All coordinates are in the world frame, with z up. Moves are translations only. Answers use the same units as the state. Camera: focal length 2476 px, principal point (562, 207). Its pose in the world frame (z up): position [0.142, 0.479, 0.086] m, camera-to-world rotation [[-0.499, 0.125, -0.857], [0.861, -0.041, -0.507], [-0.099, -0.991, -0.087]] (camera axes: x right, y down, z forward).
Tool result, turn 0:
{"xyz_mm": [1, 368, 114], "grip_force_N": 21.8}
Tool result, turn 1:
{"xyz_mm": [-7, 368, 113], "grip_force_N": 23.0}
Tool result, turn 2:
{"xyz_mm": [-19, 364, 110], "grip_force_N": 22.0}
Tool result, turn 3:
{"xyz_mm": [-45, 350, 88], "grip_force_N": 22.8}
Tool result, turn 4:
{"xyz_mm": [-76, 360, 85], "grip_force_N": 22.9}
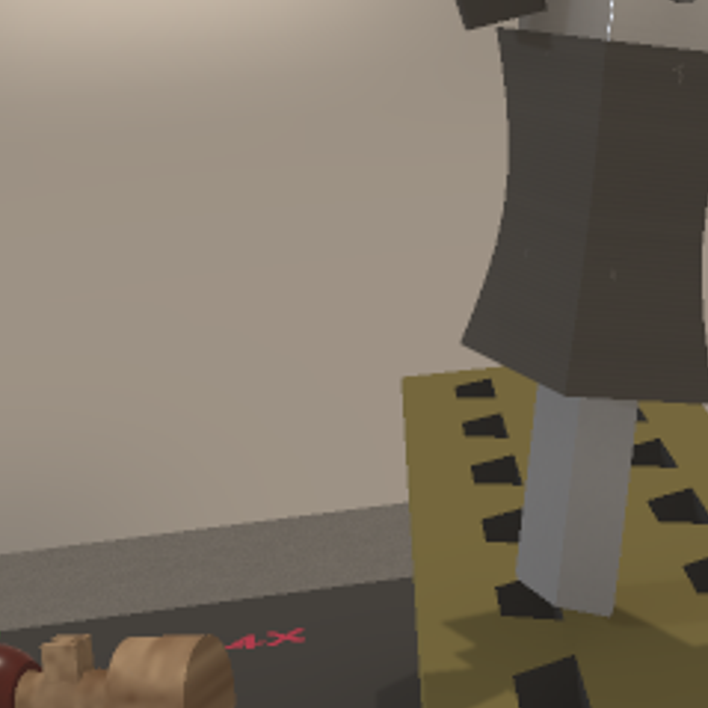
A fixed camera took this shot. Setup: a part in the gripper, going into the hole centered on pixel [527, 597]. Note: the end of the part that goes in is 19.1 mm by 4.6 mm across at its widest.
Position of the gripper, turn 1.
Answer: [-7, 368, 113]

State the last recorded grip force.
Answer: 22.9 N
